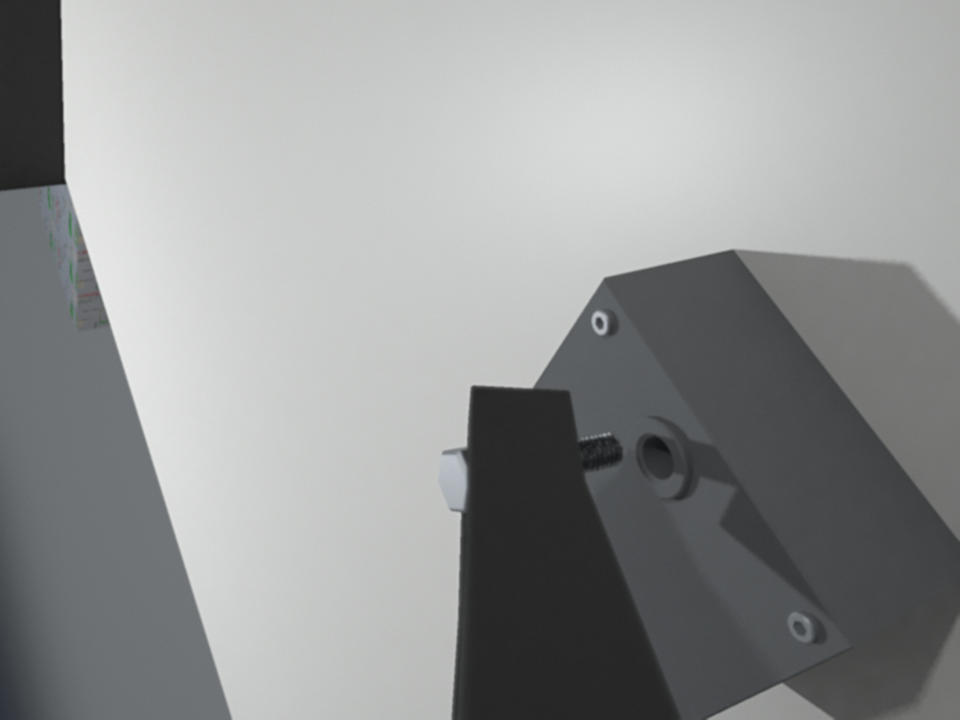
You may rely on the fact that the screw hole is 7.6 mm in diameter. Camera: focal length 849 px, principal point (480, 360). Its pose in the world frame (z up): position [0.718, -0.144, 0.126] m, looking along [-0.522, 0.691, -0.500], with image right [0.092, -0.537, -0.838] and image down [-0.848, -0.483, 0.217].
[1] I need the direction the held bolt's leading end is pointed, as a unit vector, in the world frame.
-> [-0.10, -0.06, -0.99]
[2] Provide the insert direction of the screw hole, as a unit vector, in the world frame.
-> [0.00, 0.00, -1.00]
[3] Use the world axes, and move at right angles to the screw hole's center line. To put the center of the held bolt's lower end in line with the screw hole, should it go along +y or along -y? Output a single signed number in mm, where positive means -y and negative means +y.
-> 5.1
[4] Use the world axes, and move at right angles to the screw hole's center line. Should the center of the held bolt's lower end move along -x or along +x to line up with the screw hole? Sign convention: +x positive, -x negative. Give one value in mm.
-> -0.1
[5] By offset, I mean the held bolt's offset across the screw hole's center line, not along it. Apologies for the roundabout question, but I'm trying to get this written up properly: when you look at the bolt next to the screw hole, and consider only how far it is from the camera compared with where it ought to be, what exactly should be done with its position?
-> Move it closer to the camera
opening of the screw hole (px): (654, 459)
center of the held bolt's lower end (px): (613, 449)
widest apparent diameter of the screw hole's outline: 46 px
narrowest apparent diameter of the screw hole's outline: 28 px
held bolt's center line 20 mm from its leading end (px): (513, 469)
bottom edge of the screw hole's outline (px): (662, 481)
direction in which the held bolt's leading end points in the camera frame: [0.86, -0.10, 0.50]
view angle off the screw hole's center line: 51.0°
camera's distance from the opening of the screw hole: 14.6 cm
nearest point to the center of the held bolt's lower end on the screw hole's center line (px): (633, 467)
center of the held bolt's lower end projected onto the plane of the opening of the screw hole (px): (634, 442)
